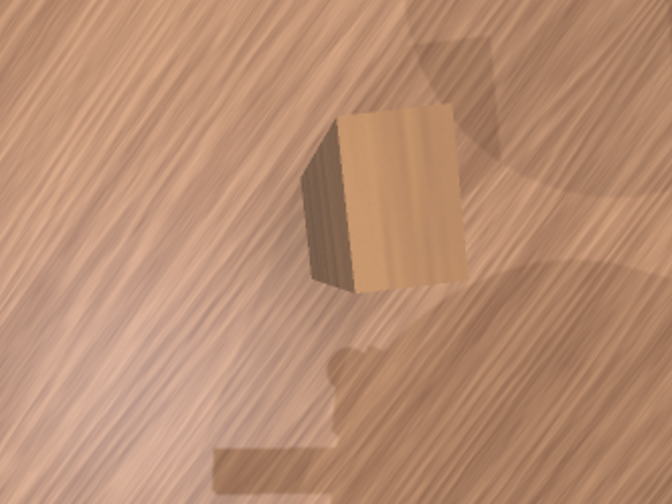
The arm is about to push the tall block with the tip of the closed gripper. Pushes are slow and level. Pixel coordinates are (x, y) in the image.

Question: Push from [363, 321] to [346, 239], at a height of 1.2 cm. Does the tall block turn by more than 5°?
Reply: No
